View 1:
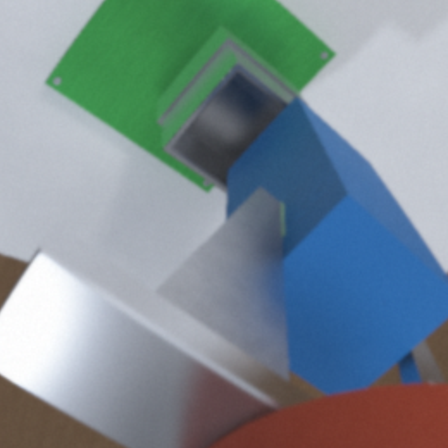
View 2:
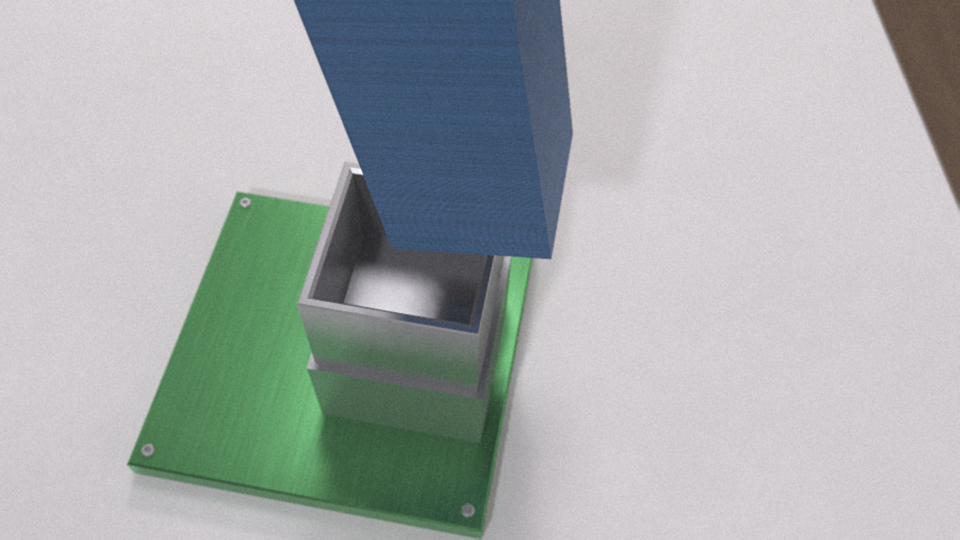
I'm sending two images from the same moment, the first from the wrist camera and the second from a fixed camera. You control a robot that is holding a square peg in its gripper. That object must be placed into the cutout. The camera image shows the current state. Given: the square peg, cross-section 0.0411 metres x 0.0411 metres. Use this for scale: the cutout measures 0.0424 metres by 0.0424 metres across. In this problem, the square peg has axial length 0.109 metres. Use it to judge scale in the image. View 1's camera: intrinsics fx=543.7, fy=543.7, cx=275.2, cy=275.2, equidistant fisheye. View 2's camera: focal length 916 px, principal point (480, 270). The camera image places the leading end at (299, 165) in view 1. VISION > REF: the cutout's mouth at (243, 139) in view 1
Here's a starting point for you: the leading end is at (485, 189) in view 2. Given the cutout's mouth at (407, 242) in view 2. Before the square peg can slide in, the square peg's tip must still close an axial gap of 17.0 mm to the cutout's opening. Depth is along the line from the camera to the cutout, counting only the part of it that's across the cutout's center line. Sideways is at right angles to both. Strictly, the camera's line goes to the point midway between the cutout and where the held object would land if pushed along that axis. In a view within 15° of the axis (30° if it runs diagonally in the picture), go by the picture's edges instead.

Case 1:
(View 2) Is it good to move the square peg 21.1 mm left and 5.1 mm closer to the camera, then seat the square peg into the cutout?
No. Tilt the square peg's back end 9 degrees right and 3 degrees closer to the camera, pivoting on its leading end. Then make that move, and slide it straight in.
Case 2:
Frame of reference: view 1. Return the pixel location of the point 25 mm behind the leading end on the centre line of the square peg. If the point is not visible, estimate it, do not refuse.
(306, 186)
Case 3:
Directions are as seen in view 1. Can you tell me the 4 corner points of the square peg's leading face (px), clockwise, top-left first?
(296, 95), (369, 161), (301, 229), (228, 170)
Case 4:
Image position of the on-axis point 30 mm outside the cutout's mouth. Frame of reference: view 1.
(253, 169)
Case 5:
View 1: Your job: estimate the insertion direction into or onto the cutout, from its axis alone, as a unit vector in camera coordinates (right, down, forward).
[-0.18, -0.59, 0.79]
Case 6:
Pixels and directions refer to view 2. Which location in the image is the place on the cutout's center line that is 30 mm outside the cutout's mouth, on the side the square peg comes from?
(401, 176)
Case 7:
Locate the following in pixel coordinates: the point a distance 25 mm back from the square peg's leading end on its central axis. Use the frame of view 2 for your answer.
(470, 124)
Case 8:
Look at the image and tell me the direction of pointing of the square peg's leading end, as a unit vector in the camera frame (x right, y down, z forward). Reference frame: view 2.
[0.15, 0.55, 0.82]
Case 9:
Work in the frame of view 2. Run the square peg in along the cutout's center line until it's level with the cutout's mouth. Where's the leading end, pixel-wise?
(483, 225)
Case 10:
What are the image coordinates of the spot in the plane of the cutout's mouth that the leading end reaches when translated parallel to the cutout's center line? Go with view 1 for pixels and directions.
(291, 149)
